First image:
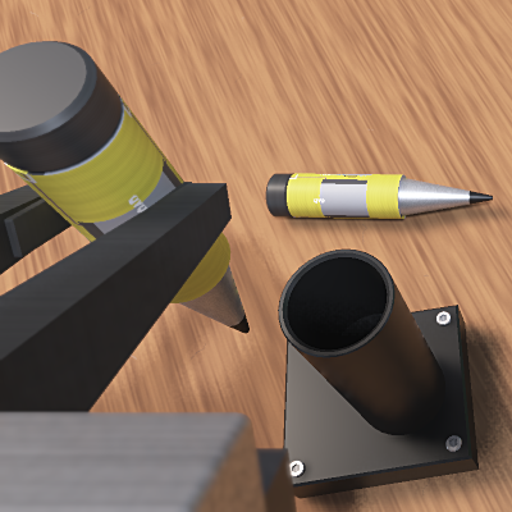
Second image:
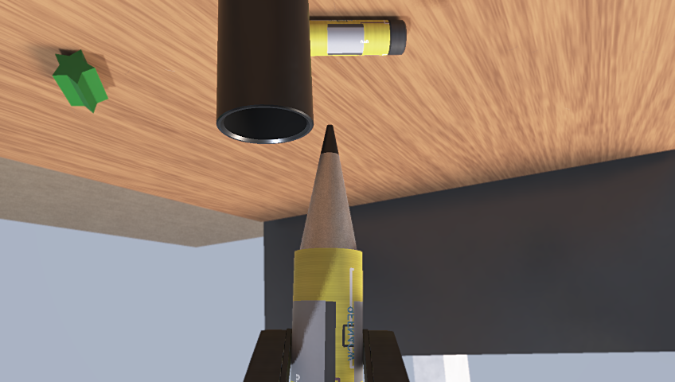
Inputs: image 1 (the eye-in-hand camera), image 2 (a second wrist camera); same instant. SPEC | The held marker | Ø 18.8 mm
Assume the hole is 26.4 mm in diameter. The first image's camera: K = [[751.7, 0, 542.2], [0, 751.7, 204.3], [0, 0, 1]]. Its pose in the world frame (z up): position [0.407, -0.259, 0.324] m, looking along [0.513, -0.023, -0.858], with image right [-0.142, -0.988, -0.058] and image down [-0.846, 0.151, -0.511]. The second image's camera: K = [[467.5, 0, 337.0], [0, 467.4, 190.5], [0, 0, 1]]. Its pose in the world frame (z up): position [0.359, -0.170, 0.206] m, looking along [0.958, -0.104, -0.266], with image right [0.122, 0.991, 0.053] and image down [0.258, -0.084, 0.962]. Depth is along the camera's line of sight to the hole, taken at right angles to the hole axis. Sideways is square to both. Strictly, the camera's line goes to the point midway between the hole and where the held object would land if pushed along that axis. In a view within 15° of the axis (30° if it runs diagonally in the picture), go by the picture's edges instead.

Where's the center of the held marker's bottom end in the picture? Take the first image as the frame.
(246, 329)
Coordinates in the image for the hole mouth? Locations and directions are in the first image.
(336, 300)
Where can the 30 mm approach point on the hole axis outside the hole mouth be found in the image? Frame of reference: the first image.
(297, 247)
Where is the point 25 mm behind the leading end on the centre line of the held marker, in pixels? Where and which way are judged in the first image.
(208, 288)
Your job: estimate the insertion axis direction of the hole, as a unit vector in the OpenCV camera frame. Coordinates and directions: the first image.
[0.06, 0.51, 0.86]
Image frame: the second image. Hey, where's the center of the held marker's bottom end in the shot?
(329, 125)
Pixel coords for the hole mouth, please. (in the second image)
(265, 127)
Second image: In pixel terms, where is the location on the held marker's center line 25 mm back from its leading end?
(328, 206)
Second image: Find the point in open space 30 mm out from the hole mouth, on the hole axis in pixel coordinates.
(267, 218)
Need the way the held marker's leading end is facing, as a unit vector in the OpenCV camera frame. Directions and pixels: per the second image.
[0.01, -0.96, 0.26]
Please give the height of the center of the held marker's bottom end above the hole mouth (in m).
0.0046
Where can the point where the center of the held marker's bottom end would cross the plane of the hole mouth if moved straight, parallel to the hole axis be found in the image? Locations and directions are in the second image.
(329, 111)
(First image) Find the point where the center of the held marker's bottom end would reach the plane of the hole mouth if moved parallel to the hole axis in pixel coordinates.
(253, 336)
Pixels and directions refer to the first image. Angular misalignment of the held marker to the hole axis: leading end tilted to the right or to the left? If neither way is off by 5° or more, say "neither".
neither
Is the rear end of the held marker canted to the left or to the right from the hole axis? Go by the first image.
Right
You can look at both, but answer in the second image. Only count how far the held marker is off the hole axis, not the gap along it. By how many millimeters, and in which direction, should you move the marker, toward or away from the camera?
10.5 mm away from the camera
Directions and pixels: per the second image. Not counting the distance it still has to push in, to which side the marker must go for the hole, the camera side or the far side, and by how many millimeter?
To the far side, 10.5 mm.
